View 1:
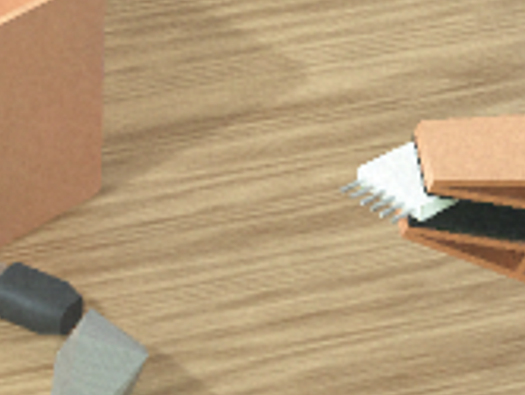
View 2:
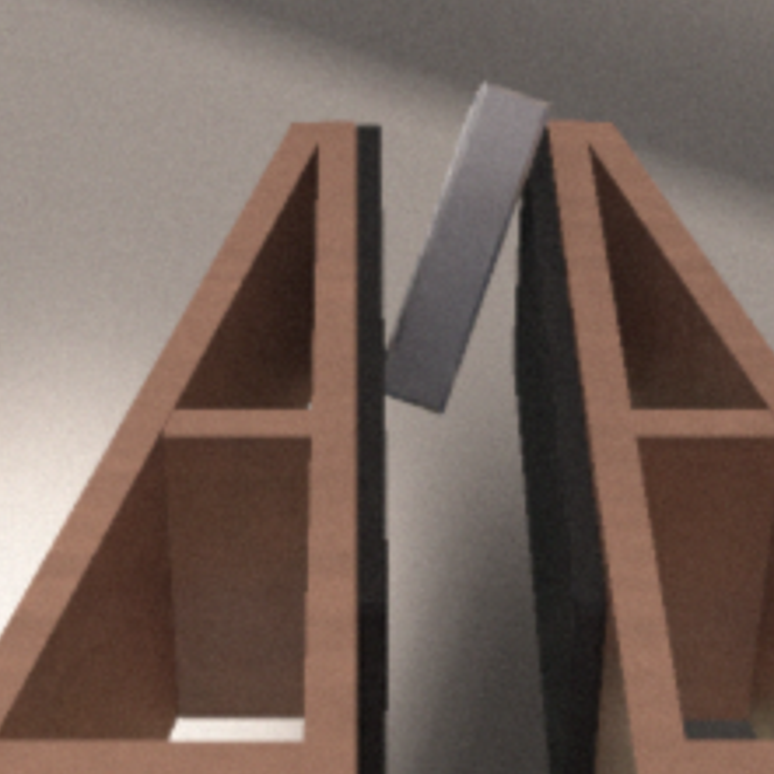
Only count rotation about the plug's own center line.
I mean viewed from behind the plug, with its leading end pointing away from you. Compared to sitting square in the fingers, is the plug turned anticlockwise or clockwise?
Clockwise
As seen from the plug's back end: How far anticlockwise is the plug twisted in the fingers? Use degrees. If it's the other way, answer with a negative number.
-19
